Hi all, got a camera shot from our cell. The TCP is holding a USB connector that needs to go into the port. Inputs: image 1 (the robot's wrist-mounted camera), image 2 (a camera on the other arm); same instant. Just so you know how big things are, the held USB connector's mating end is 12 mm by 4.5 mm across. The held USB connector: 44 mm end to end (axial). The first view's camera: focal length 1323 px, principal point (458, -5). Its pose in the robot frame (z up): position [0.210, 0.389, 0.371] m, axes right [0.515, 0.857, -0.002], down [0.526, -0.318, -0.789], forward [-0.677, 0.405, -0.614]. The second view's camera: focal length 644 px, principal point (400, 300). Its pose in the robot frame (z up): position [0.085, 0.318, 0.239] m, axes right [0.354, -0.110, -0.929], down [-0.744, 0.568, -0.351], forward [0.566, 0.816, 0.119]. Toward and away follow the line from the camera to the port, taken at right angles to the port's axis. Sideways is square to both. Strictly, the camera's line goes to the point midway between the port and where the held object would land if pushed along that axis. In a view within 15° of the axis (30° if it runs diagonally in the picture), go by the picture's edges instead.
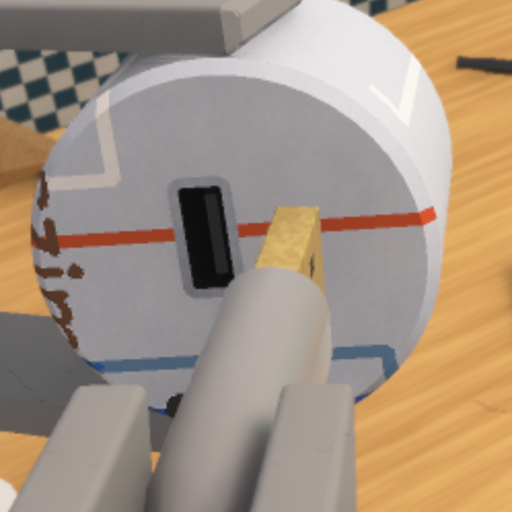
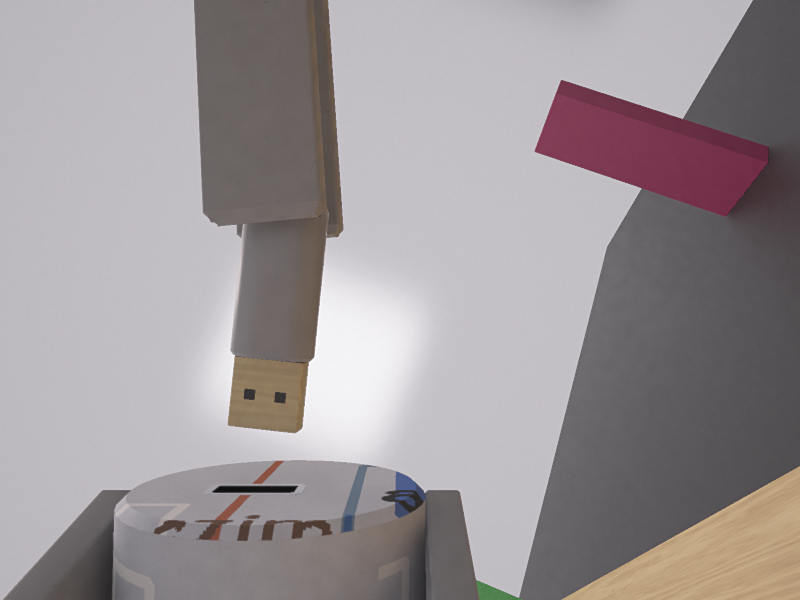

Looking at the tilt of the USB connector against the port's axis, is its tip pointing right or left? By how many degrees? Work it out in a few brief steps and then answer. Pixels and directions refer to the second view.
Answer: Tip at (265, 427)
30 mm back along its center line: (282, 253)
If it were straight, that would be at (267, 253)
The difference has a component of 15.1 px right
At about 5.9 px/mm, that's 15.1 / 5.9 = 2.6 mm
Its tail end leans asin(2.6 / 30) = 5° that way, so its tip points left
Final answer: Left, 5°
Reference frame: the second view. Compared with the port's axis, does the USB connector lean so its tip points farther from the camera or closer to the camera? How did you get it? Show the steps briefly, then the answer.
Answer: If it were straight, the USB connector would be seen about 83° from end-on
It's seen about 79° from end-on
Its tail end leans 83 - 79 = 4° closer to the camera, so its tip points farther from the camera
Final answer: Farther
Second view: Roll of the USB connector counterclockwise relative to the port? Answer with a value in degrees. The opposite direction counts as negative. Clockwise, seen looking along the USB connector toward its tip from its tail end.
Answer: -5
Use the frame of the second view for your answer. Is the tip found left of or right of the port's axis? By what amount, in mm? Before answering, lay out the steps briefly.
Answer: Tip at (265, 427), port at (255, 489)
Gap along the axis ≈ 7.6 mm
Pushed straight in, it lands at (264, 473)
Its miss has a component of 8.8 px right
Scale that way ≈ 6.38 px/mm
Offset = 8.8 / 6.38 = 1.4 mm
Final answer: Right, 1.4 mm
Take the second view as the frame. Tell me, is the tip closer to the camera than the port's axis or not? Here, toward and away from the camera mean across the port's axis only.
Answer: No
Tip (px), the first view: (301, 255)
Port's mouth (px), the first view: (206, 238)
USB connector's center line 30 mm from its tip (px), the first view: (235, 460)
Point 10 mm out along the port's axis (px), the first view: (185, 283)
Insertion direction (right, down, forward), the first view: [0.04, -0.29, 0.96]
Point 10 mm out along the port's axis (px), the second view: (256, 422)
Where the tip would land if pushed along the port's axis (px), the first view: (312, 221)
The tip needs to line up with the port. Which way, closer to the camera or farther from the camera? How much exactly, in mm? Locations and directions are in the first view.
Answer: Farther, 6.4 mm
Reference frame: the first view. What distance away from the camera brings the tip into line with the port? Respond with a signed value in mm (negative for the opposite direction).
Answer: 6.4
